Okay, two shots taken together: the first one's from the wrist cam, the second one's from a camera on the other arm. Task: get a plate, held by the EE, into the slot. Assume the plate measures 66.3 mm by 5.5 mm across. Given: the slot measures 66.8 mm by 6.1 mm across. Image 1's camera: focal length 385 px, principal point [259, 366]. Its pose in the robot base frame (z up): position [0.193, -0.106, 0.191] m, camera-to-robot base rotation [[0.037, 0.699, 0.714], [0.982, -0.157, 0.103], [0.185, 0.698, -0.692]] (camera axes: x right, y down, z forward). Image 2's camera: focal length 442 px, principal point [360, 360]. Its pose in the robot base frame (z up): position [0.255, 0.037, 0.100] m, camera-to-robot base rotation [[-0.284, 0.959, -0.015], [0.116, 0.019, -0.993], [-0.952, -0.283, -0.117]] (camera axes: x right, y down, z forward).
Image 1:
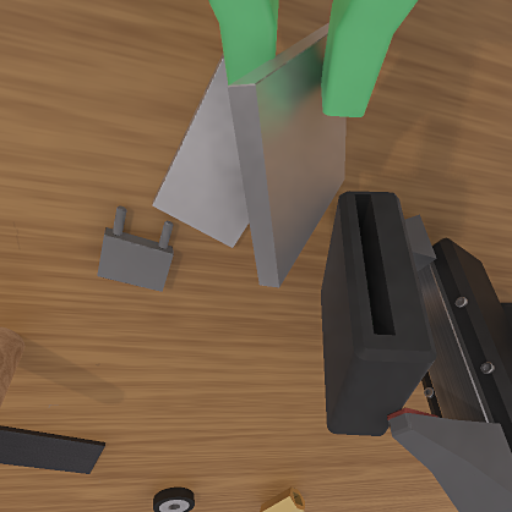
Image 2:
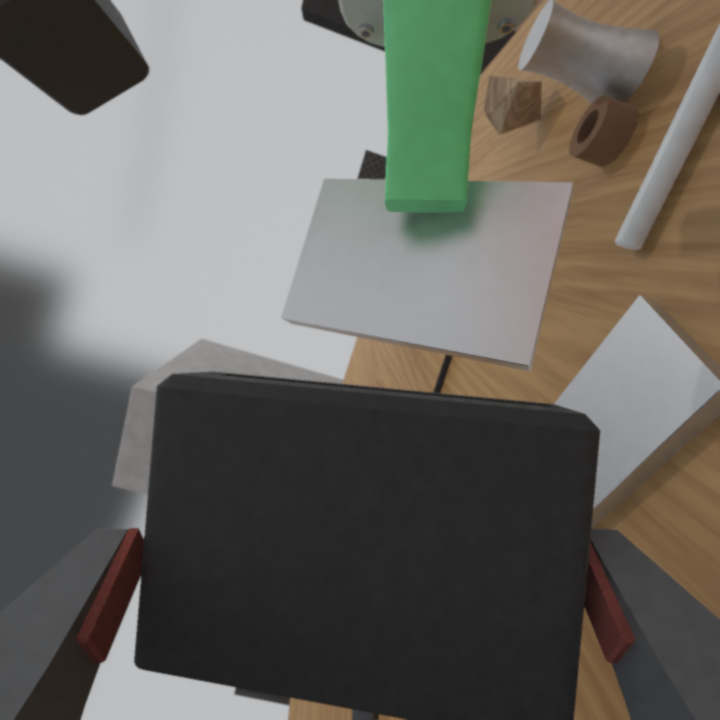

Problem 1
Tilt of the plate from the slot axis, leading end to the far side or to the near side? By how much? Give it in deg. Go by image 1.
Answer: Near side, 8°
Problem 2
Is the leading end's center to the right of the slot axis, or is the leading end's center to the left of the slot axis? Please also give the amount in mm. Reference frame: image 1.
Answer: Left, 21.5 mm
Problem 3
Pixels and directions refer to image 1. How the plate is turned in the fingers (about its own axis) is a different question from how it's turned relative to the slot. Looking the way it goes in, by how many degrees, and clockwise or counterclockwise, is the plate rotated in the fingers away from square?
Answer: It's rotated 20° clockwise away from square.
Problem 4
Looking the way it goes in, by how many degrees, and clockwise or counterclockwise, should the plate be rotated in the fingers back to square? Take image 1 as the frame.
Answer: It should be rotated 20° counterclockwise back to square.
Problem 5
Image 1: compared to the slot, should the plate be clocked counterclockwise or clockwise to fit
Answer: counterclockwise
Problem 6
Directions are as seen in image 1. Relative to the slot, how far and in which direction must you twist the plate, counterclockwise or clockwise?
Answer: Twist it 19° counterclockwise.
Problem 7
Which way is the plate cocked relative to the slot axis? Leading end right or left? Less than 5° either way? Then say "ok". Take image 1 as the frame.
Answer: Right
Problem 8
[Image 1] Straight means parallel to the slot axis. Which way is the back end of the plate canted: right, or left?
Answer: It's canted left.
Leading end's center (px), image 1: [308, 224]
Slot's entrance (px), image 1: [372, 254]
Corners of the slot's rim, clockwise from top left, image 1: [354, 194], [370, 194], [395, 335], [373, 334]
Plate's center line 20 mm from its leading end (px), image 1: [305, 154]
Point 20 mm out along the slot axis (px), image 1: [389, 199]
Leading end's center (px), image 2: [391, 342]
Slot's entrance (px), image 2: [380, 389]
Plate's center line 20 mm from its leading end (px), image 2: [412, 267]
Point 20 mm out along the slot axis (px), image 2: [389, 290]
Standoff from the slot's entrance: 10.6 mm
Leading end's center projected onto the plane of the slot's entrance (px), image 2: [388, 383]
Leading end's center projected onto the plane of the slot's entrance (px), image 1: [305, 251]
